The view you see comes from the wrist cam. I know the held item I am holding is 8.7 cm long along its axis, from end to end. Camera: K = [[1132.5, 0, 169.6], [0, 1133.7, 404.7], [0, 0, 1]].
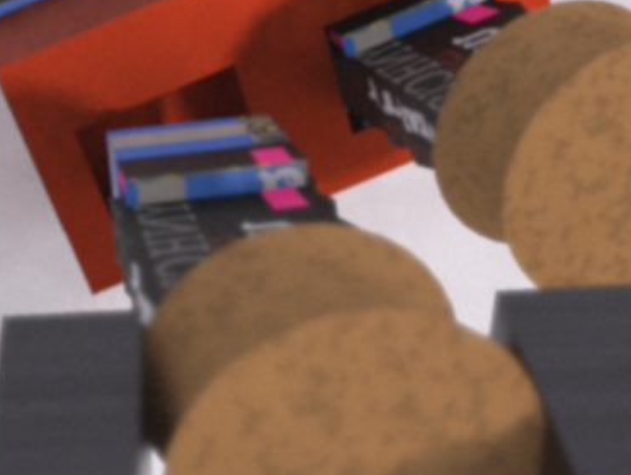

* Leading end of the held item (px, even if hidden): (189, 171)
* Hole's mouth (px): (173, 151)
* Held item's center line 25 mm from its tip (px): (219, 227)
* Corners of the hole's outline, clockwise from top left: (74, 131), (233, 64), (268, 170), (116, 233)
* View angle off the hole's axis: 20°
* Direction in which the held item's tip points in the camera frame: [-0.14, -0.47, 0.87]
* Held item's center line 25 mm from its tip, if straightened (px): (228, 230)
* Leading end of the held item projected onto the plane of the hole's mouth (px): (171, 144)
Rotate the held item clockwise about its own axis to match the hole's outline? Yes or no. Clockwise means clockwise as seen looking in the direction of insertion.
No
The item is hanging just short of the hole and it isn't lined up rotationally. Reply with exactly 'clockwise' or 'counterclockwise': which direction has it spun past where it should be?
clockwise
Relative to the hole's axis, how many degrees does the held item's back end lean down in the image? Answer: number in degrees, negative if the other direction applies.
-1
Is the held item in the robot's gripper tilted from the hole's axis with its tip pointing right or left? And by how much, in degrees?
3° right
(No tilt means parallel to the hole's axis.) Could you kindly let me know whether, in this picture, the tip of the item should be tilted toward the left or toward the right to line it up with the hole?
The tip should be tilted toward the left.
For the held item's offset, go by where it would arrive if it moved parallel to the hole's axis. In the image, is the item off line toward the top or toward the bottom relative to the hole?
Toward the top
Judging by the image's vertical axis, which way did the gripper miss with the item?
Up
